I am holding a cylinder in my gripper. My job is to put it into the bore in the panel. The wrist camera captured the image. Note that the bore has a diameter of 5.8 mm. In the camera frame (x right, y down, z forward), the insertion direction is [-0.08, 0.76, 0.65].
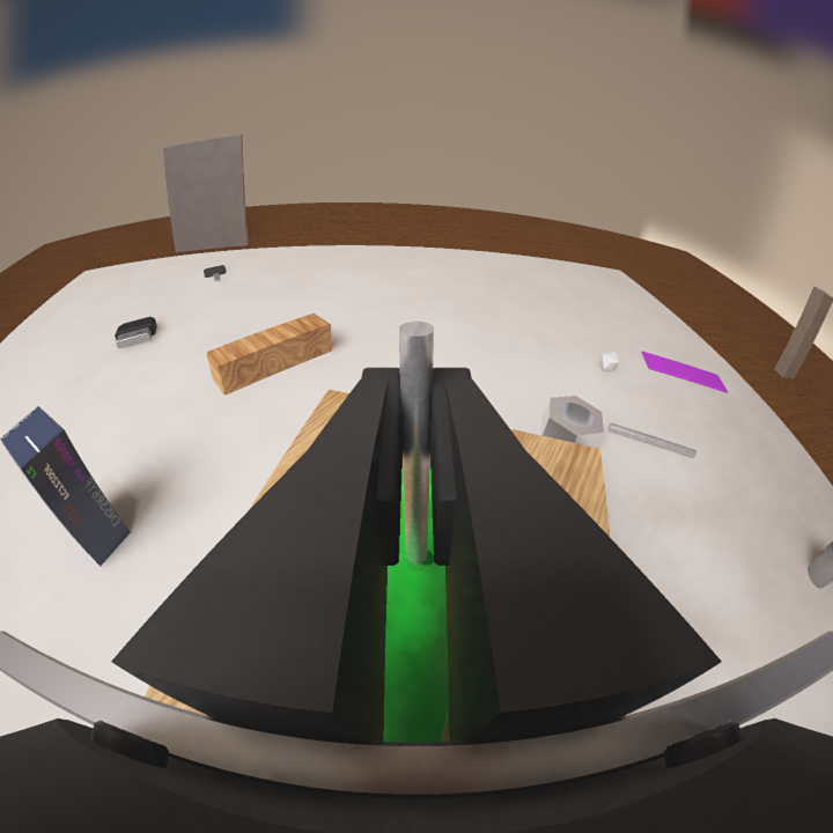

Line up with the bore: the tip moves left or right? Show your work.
Tip at (416, 555), bore at (425, 556)
Gap along the axis ≈ 8.8 mm
Pushed straight in, it lands at (414, 570)
Its miss has a component of 9.1 px left
Scale that way ≈ 3.53 px/mm
Offset = 9.1 / 3.53 = 2.6 mm
Answer: right

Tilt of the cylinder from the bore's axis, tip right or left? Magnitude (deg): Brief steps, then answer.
Tip at (416, 555)
50 mm back along its center line: (416, 399)
If it were straight, that would be at (439, 407)
The difference has a component of 24.8 px left
At about 5.79 px/mm, that's 24.8 / 5.79 = 4.3 mm
Its back end leans asin(4.3 / 50) = 5° that way, so its tip points right
Answer: right, 5 degrees

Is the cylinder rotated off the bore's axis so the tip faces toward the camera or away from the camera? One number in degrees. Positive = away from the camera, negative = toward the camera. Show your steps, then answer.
Tip at (416, 555)
50 mm back along its center line: (416, 399)
If it were straight, that would be at (439, 407)
The difference has a component of 5.5 px away from the camera
At about 3.62 px/mm, that's 5.5 / 3.62 = 1.5 mm
Its back end leans asin(1.5 / 50) = 2° that way, so its tip points toward the camera
Answer: -2

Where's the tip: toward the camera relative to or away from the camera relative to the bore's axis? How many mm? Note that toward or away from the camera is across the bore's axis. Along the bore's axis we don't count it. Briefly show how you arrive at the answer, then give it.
Tip at (416, 555), bore at (425, 556)
Gap along the axis ≈ 8.8 mm
Pushed straight in, it lands at (414, 570)
Its miss has a component of 15.7 px toward the camera
Scale that way ≈ 3.03 px/mm
Offset = 15.7 / 3.03 = 5.2 mm
Answer: toward, 5.2 mm

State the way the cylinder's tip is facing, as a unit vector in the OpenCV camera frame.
[0.00, 0.79, 0.62]

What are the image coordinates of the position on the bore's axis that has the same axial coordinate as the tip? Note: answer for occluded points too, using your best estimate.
(429, 540)
